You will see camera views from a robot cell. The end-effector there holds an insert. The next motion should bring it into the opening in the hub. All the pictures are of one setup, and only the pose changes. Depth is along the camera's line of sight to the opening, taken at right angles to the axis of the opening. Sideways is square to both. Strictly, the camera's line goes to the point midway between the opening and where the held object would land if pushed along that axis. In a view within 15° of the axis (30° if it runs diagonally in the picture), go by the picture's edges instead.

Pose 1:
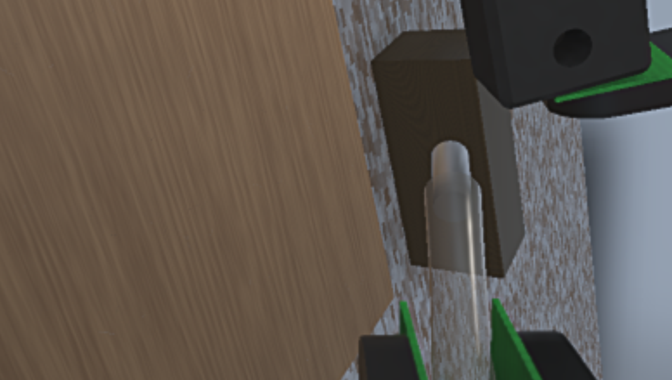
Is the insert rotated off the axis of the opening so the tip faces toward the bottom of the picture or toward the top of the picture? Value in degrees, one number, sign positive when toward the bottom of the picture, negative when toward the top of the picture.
-12
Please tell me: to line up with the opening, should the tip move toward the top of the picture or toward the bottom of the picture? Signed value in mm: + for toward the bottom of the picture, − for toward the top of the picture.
-17.1
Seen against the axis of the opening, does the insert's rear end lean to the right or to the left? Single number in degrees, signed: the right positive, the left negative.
-12
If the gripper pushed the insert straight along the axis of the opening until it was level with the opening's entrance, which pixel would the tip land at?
[448, 152]

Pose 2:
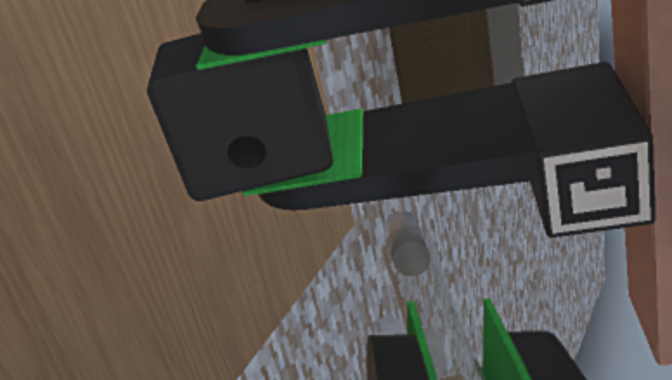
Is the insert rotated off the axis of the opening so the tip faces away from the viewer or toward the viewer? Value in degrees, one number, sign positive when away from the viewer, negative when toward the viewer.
15
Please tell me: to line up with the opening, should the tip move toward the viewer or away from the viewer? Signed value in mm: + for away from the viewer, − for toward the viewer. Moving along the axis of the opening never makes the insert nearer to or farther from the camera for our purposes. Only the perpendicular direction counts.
-17.5
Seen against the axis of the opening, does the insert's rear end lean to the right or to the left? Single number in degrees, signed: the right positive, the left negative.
-1
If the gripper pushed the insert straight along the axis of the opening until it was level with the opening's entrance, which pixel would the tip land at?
[399, 219]

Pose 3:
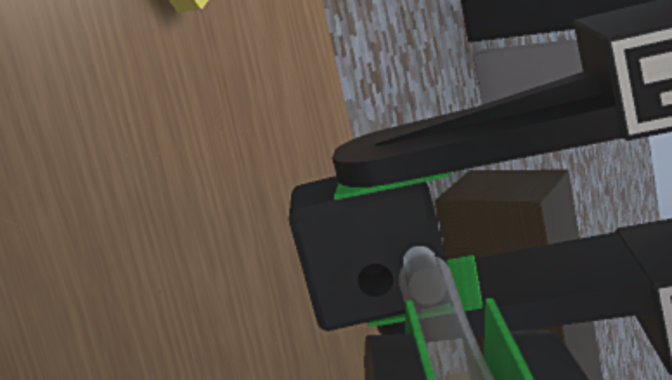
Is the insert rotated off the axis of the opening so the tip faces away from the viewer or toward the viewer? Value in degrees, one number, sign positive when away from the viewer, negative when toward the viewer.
6
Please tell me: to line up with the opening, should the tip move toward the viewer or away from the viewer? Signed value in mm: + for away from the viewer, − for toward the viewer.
2.4
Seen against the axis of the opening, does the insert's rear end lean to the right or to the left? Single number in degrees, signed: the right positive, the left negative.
-1
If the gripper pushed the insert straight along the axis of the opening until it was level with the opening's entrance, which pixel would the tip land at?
[417, 257]

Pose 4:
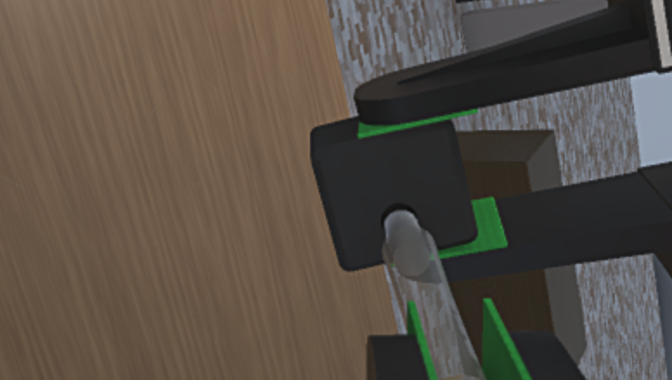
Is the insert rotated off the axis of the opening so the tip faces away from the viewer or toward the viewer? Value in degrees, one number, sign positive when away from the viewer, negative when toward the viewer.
0
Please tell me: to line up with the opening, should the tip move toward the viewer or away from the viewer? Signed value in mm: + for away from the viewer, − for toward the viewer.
0.0
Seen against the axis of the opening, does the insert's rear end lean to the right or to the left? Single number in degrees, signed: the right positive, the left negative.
0
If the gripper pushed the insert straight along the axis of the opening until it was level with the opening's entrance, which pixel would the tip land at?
[398, 220]

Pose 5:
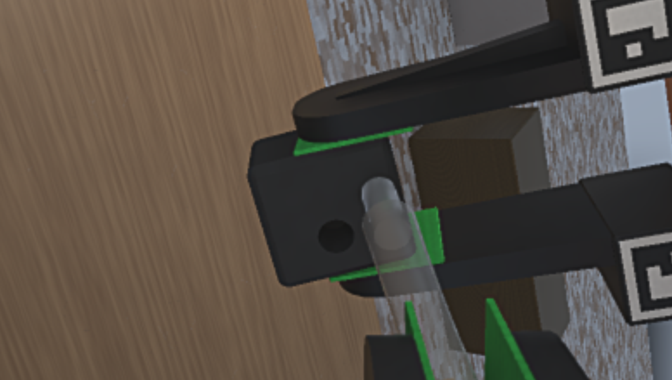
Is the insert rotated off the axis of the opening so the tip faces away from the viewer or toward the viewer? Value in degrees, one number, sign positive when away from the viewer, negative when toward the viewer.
-7
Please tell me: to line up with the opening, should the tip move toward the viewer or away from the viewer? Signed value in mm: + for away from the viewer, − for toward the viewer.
7.4
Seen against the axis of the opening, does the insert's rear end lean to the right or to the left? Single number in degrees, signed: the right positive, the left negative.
2
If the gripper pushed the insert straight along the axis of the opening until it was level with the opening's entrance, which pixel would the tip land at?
[376, 186]

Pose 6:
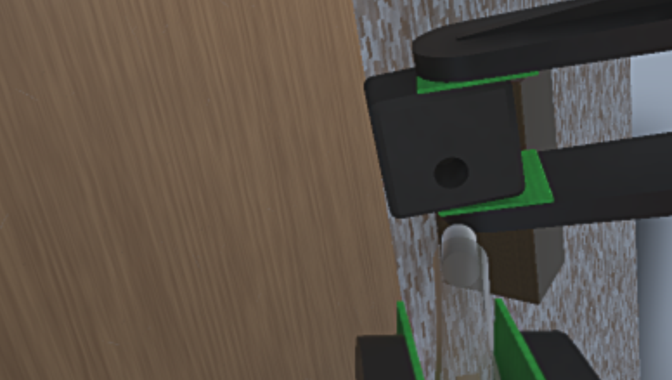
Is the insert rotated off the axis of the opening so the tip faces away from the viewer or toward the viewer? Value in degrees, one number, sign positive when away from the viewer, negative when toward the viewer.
13
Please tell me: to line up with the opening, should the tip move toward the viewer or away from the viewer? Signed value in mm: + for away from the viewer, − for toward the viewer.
-6.7
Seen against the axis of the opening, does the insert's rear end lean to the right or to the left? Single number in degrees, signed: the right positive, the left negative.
-6
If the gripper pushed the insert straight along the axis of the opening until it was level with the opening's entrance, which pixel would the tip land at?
[447, 209]

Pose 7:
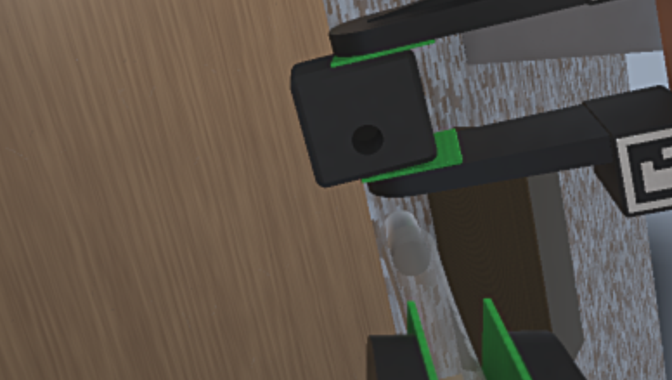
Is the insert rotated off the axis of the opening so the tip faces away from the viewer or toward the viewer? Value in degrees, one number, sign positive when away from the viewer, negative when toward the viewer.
0
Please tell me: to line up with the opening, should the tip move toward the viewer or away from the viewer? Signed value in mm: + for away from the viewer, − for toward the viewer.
-9.1
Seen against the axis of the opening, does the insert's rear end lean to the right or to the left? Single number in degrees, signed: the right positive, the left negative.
0
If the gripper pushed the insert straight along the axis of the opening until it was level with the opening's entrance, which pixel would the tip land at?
[385, 180]

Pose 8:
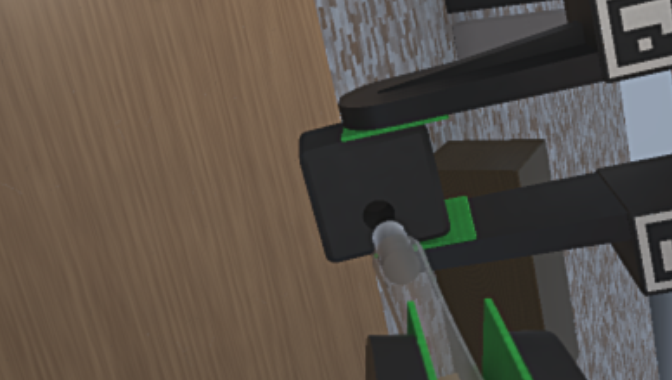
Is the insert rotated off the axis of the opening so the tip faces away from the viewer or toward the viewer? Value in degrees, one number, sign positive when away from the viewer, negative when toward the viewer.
1
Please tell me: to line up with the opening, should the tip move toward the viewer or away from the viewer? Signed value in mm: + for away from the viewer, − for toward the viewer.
2.3
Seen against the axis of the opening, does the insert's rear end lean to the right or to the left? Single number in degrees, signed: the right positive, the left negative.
2
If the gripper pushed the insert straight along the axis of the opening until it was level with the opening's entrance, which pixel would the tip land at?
[378, 203]
